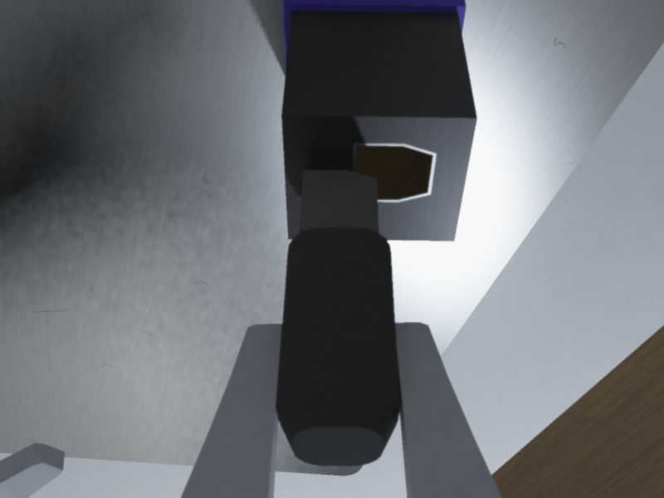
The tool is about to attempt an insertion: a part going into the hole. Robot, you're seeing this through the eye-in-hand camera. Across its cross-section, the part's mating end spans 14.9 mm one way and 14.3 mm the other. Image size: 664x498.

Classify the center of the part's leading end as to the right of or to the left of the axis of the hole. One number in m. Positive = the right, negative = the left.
-0.0110
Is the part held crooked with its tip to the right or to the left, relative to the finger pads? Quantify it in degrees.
1° right
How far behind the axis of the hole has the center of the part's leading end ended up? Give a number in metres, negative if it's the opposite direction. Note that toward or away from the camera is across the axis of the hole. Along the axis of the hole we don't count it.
0.0029
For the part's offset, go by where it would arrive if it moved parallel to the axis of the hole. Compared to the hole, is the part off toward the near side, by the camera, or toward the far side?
Toward the far side, 2.9 mm.
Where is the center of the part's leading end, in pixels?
(340, 195)
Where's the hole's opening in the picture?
(392, 173)
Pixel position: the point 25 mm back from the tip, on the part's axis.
(339, 288)
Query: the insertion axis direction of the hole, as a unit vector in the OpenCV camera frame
[0.01, -0.74, 0.67]
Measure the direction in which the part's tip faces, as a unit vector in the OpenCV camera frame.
[0.01, -0.74, 0.67]
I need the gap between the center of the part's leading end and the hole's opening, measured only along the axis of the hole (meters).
0.0029
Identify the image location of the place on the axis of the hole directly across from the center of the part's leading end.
(393, 183)
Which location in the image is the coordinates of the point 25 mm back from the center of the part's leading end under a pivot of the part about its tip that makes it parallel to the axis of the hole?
(339, 288)
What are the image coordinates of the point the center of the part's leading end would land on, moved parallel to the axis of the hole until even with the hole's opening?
(340, 185)
